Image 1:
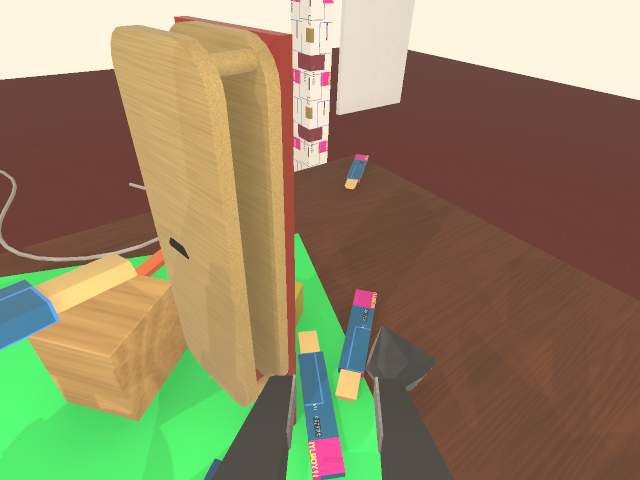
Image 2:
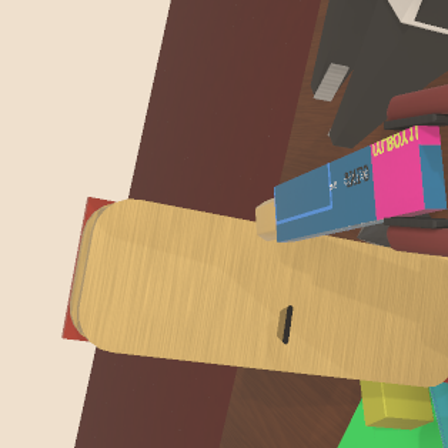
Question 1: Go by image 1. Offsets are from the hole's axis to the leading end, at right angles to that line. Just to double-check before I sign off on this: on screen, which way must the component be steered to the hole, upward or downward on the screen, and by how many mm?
Downward, 2.4 mm
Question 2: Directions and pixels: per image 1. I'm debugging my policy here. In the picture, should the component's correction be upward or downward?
Downward
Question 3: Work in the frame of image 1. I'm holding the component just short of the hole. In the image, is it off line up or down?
up
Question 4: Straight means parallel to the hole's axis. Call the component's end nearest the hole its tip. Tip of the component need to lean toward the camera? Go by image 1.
Yes
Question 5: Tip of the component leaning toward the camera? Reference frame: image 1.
No
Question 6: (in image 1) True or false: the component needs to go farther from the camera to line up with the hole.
True
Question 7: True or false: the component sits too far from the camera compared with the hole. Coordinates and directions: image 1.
False
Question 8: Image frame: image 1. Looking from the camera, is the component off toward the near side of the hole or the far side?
Near side
